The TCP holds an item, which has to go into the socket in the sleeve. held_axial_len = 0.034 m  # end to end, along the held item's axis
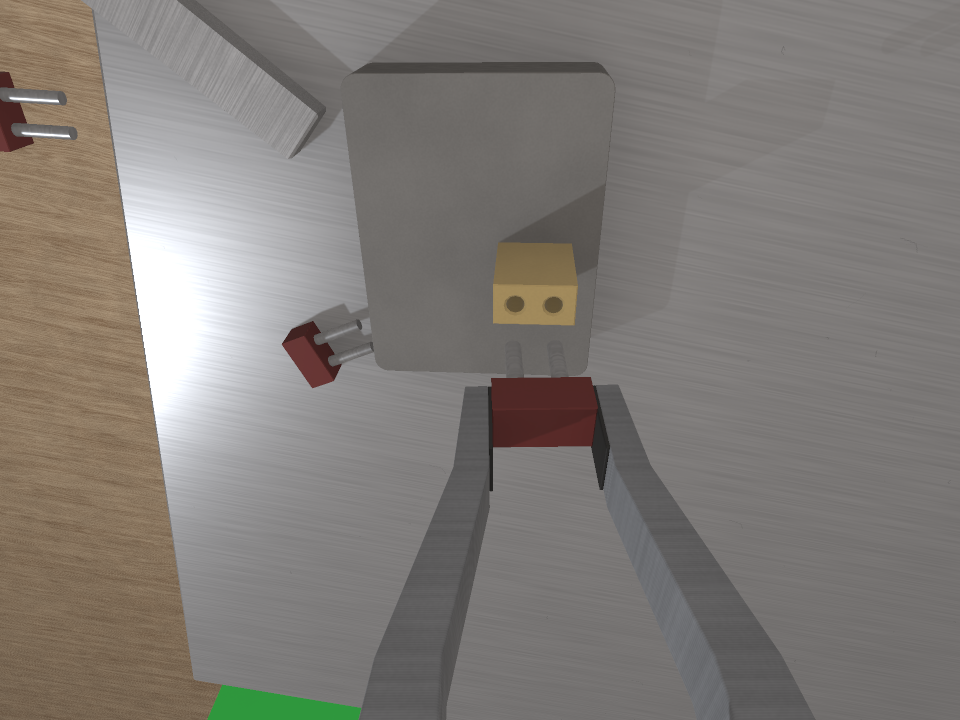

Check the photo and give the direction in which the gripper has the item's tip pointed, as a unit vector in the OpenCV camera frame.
[0.00, -0.61, 0.79]
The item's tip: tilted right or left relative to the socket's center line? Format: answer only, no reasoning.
left
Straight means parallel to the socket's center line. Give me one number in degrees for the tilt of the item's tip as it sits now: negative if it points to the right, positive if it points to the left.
+4°
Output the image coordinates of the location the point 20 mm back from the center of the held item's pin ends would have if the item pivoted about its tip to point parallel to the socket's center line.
[534, 387]
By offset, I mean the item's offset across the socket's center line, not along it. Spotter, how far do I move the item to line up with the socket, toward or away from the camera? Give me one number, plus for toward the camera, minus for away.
+2.3 mm
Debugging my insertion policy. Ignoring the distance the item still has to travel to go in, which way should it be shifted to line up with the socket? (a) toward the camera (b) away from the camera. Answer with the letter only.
a
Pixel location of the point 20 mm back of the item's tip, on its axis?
[539, 392]
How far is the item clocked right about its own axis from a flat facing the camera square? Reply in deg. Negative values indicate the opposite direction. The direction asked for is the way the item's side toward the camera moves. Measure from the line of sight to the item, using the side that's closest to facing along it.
8
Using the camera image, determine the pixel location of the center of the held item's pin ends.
[533, 346]
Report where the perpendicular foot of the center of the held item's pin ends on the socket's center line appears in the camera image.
[534, 340]
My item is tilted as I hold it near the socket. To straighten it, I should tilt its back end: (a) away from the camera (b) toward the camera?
b
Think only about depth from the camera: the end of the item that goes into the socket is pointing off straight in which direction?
Toward the camera
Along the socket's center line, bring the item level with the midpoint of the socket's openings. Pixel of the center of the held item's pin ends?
[533, 312]
